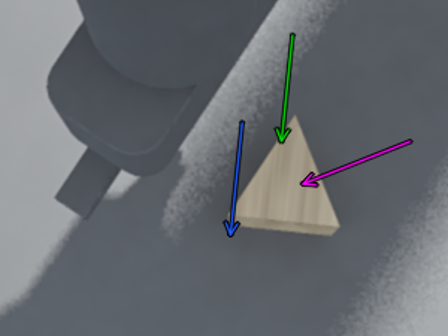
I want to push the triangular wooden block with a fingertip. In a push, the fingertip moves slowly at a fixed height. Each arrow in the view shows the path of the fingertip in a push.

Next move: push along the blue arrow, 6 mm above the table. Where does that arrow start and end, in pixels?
From (242, 122) to (230, 234)

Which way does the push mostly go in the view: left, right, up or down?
down

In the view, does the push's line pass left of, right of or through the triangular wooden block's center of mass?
Left of it

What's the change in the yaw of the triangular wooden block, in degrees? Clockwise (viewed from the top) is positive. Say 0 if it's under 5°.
-19
